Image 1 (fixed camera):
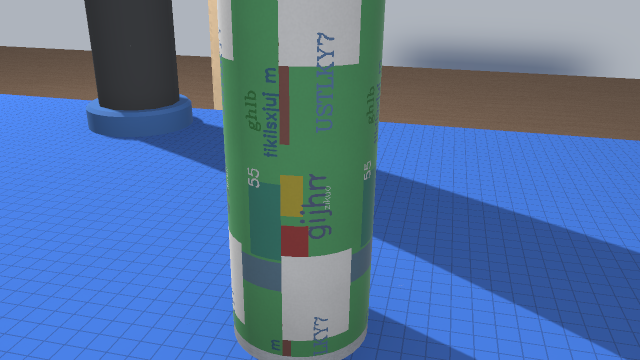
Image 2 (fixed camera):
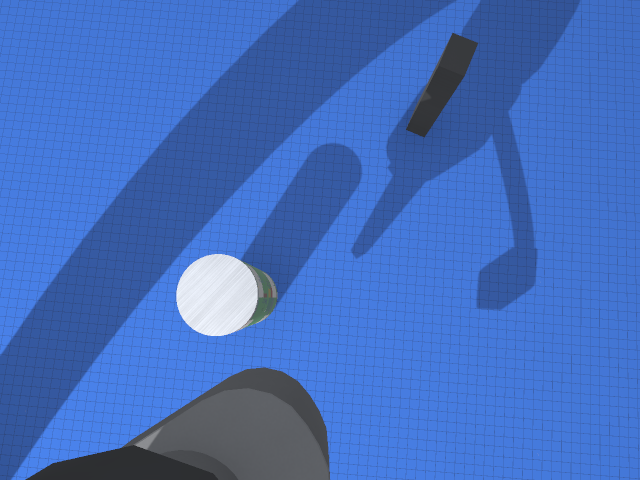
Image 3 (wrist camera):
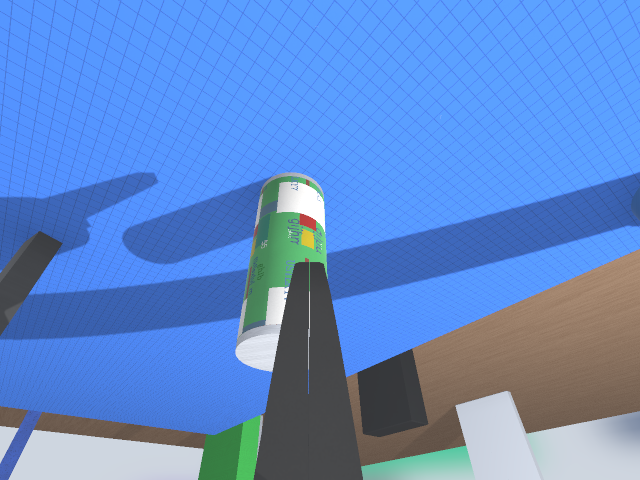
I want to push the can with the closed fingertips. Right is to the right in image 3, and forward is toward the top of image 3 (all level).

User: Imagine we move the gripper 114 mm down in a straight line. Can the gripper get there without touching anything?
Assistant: Yes
